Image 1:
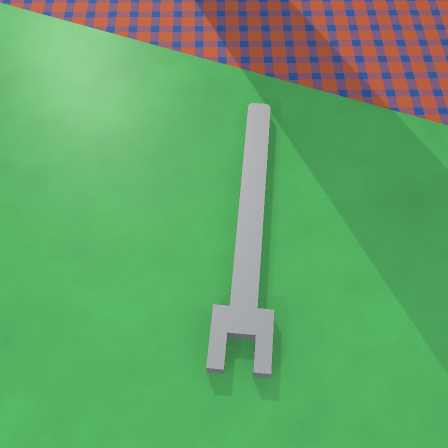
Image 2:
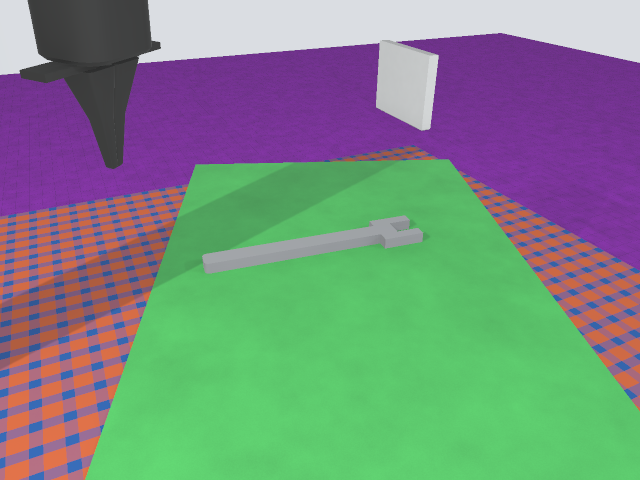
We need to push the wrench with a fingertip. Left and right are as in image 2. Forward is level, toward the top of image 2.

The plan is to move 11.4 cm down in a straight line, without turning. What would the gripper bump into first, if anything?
The table
